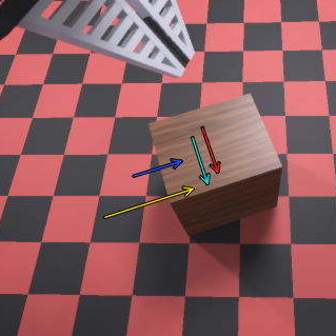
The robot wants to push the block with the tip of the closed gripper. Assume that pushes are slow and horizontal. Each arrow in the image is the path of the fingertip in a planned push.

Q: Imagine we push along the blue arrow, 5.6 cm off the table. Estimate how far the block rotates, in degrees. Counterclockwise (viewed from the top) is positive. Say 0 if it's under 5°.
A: 0
